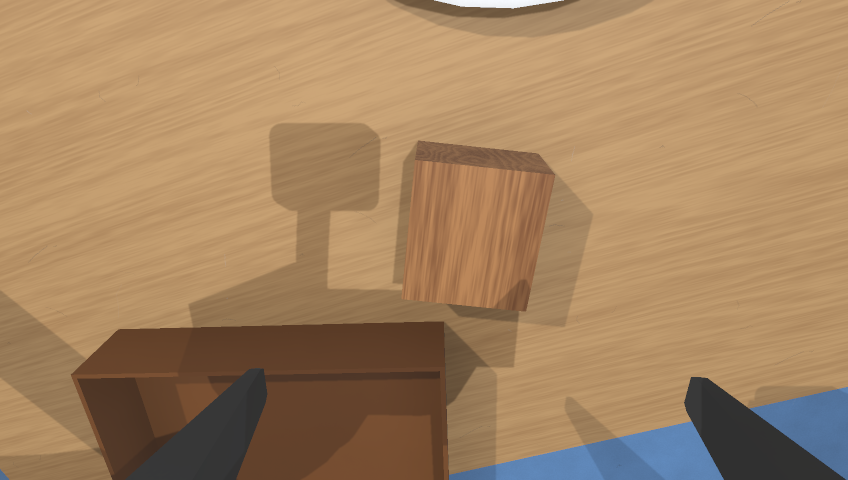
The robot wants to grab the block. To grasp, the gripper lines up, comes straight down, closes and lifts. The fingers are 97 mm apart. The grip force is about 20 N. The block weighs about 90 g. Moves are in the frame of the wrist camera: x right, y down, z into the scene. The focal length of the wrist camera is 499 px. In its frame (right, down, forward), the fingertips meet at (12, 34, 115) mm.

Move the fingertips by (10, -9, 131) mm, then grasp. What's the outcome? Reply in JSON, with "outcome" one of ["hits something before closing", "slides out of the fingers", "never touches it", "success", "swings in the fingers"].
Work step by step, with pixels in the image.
Open fingertips: (369, 287) and (565, 290)
Their height above the table: 25 mm
Way in: clear.
The fingers overlap it by 13 mm from their tips.
Width at the pads: 59 mm
Once gripped, the pads press on it head-on.
Weight: about 90 g
Center of mass: (471, 224), 32 mm horizontally from the middle of where it's gripped
The pads can hold that.
Answer: {"outcome": "success"}
